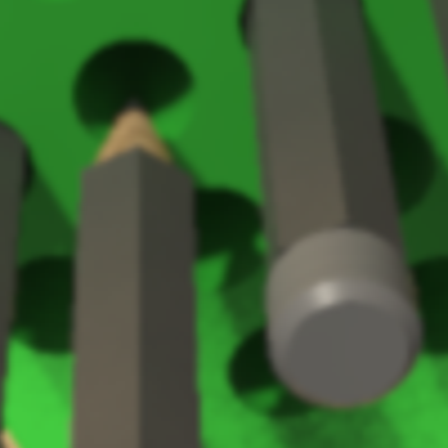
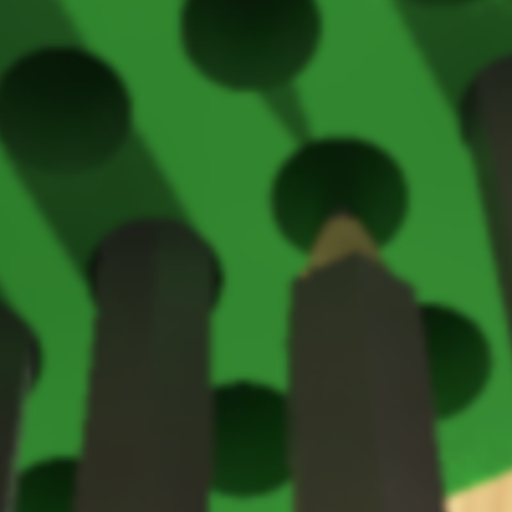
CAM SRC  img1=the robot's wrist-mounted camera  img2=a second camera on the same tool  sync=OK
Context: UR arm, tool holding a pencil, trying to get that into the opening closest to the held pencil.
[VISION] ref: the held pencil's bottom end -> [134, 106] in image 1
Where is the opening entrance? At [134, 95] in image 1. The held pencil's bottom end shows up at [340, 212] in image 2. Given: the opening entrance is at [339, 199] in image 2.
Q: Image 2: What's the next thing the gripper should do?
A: It's lined up and straight, so slide it straight in.
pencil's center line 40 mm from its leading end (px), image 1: [134, 365]
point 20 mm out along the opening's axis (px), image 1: [134, 211]
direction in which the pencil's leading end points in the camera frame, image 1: [0.00, -0.60, 0.80]
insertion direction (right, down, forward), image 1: [0.00, -0.60, 0.80]
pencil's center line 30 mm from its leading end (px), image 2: [359, 414]
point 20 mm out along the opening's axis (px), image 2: [351, 324]
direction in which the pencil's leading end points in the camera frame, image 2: [0.01, -0.36, 0.93]
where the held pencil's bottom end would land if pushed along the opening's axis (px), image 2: [339, 199]
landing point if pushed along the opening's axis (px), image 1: [134, 94]
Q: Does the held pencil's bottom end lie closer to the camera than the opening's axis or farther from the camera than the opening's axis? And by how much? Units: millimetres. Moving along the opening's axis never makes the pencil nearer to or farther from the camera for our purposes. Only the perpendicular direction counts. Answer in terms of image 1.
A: 0 mm
